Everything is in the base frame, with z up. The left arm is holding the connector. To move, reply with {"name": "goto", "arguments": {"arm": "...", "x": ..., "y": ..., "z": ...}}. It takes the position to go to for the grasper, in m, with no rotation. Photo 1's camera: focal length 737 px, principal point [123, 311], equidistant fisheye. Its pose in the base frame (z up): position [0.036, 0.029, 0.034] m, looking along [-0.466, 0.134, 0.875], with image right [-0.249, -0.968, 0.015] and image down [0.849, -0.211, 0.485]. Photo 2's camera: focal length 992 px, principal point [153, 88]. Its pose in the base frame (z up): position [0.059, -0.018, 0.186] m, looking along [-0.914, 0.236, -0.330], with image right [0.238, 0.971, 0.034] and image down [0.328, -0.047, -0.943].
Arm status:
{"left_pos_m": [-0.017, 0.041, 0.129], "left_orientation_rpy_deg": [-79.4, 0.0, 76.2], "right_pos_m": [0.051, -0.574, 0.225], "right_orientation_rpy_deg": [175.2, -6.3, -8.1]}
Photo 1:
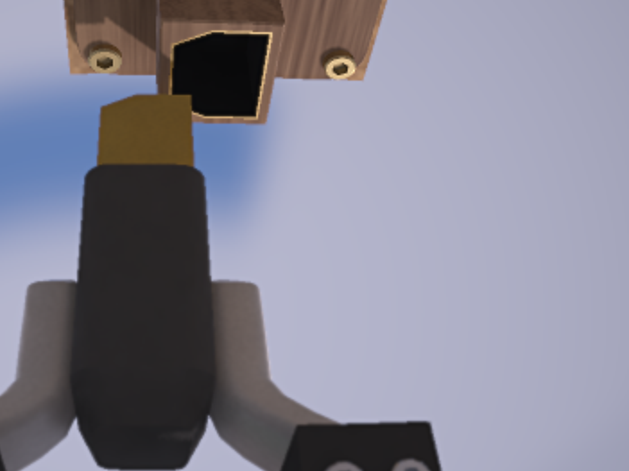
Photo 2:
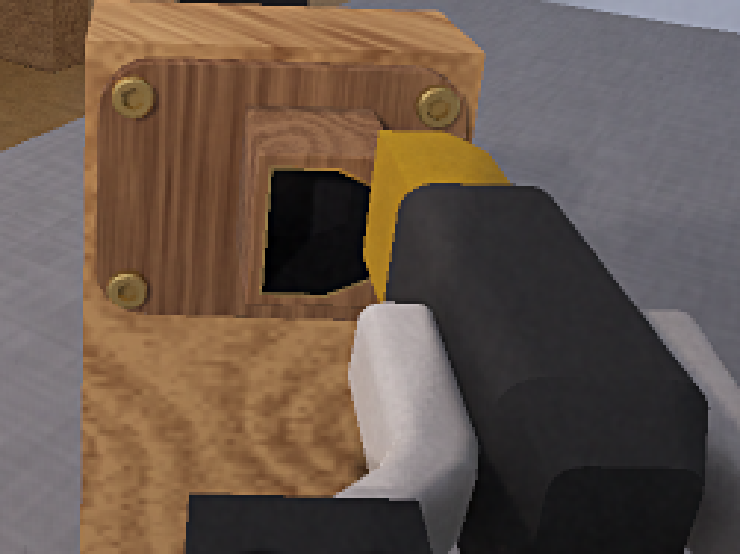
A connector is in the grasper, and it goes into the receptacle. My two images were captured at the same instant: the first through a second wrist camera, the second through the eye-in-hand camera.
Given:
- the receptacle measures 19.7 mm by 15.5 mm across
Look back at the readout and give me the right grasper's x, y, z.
[0.051, -0.574, 0.225]
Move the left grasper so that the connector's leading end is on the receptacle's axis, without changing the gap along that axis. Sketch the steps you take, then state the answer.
Now at [-0.017, 0.041, 0.129]
Move by [-0.003, -0.012, -0.009]
x: -0.017 - 0.003 = -0.020
y: 0.041 - 0.012 = 0.029
z: 0.129 - 0.009 = 0.120
Answer: {"name": "goto", "arguments": {"arm": "left", "x": -0.020, "y": 0.029, "z": 0.120}}
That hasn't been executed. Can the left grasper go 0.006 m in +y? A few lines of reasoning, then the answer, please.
Now at [-0.017, 0.041, 0.129]
Move by [0.000, 0.006, 0.000]
x: -0.017 + 0.000 = -0.017
y: 0.041 + 0.006 = 0.047
z: 0.129 + 0.000 = 0.129
Answer: {"name": "goto", "arguments": {"arm": "left", "x": -0.017, "y": 0.047, "z": 0.129}}
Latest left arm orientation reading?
[-79.4, 0.0, 76.2]
